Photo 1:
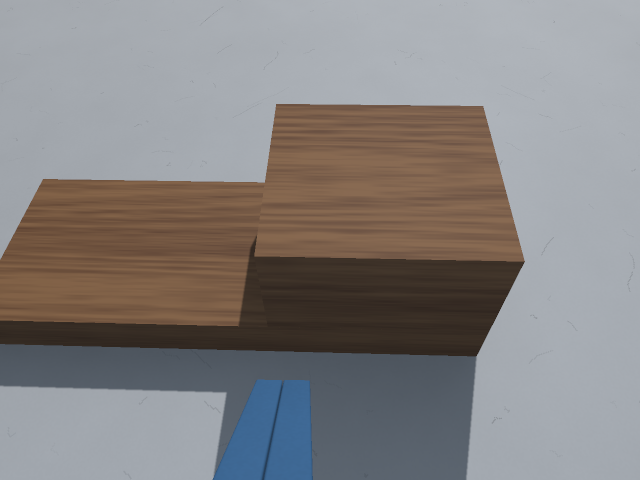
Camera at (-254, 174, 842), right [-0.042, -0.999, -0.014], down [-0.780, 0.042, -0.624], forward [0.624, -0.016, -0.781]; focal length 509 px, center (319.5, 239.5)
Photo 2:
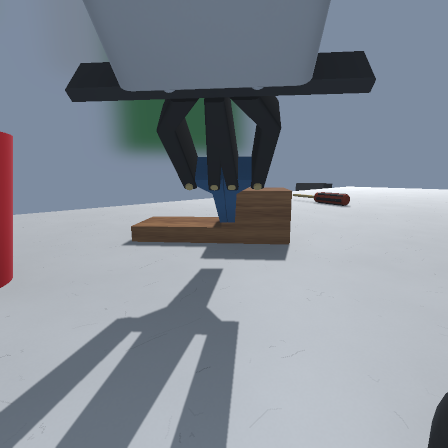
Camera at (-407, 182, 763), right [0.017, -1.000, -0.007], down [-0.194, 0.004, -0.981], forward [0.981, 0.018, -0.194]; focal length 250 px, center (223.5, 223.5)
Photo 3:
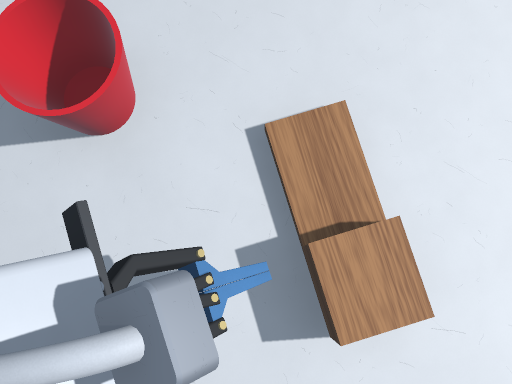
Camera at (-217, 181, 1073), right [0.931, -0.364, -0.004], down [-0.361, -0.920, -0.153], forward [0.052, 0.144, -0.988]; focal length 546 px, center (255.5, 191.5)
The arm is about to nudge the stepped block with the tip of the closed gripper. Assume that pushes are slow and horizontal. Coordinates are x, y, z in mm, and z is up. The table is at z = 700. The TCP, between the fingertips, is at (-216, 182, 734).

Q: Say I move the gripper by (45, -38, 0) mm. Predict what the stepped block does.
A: It slides, and turns counterclockwise by about 15° (seen from above).
